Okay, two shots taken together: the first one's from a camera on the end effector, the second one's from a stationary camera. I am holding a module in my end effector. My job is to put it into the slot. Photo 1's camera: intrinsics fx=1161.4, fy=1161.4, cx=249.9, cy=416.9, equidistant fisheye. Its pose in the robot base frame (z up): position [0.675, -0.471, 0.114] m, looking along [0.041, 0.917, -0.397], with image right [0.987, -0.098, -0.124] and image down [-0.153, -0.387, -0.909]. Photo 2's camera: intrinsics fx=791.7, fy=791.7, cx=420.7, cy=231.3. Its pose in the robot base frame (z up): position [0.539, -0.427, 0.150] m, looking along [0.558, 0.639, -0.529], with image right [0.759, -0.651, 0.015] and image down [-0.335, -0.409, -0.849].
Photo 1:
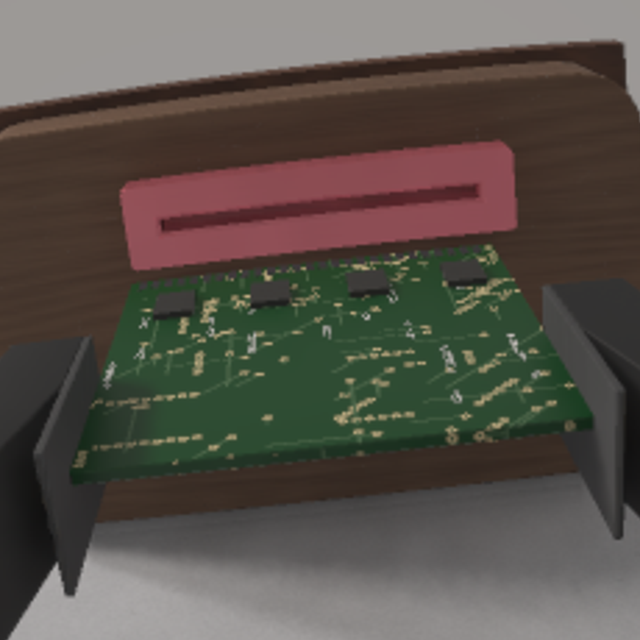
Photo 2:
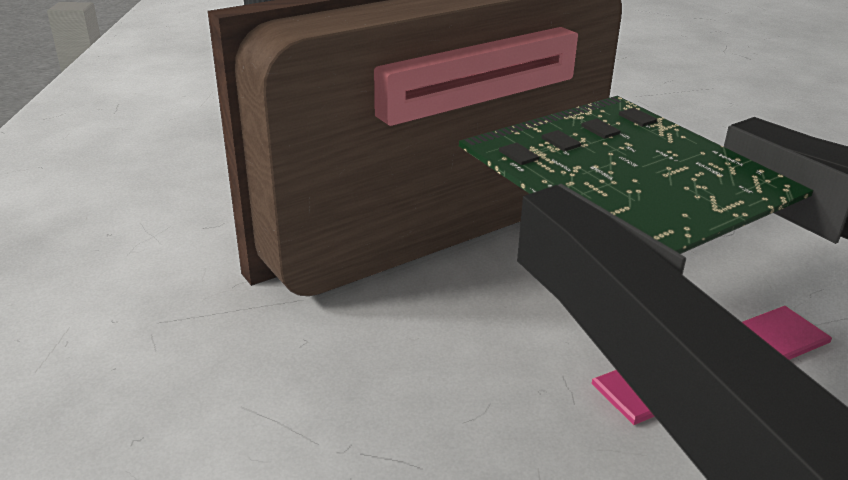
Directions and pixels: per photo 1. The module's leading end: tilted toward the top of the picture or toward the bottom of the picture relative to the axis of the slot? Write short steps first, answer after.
Leading end at (312, 267)
50 mm back along its center line: (326, 399)
If it were straight, that would be at (325, 388)
The difference has a component of 10.7 px toward the bottom of the picture
At about 7.97 px/mm, that's 10.7 / 7.97 = 1.3 mm
Its rear end leans asin(1.3 / 50) = 1° that way, so its leading end points toward the top of the picture
Answer: up
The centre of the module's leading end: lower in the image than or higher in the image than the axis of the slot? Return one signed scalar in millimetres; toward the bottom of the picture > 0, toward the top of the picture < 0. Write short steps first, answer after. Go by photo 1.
Leading end at (312, 267), slot at (320, 208)
Gap along the axis ≈ 27.6 mm
Pushed straight in, it lands at (307, 223)
Its miss has a component of 15.9 px toward the bottom of the picture
Scale that way ≈ 5.43 px/mm
Offset = 15.9 / 5.43 = 2.9 mm
Answer: +2.9
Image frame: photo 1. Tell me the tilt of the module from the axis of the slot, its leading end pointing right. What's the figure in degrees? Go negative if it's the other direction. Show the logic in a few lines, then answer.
Leading end at (312, 267)
50 mm back along its center line: (326, 399)
If it were straight, that would be at (325, 388)
The difference has a component of 1.4 px right
At about 8.61 px/mm, that's 1.4 / 8.61 = 0.2 mm
Its rear end leans asin(0.2 / 50) = 0° that way
Answer: 0
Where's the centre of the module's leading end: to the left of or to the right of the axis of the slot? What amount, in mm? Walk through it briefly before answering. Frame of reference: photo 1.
Leading end at (312, 267), slot at (320, 208)
Gap along the axis ≈ 27.6 mm
Pushed straight in, it lands at (307, 223)
Its miss has a component of 13.2 px left
Scale that way ≈ 5.61 px/mm
Offset = 13.2 / 5.61 = 2.4 mm
Answer: left, 2.4 mm
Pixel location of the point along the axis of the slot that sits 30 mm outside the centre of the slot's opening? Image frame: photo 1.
(328, 253)
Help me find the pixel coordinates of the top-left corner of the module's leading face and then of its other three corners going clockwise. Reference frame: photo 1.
(137, 282), (485, 243), (486, 253), (139, 292)
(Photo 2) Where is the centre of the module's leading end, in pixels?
(542, 119)
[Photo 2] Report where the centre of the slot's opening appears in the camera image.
(488, 76)
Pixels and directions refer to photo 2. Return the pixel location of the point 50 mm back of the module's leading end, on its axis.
(686, 199)
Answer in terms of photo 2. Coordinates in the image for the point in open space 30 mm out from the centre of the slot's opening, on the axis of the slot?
(556, 111)
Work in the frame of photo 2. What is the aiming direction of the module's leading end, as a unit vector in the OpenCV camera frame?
[-0.56, -0.47, 0.69]
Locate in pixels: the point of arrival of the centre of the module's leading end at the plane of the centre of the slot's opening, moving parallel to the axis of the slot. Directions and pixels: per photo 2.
(480, 86)
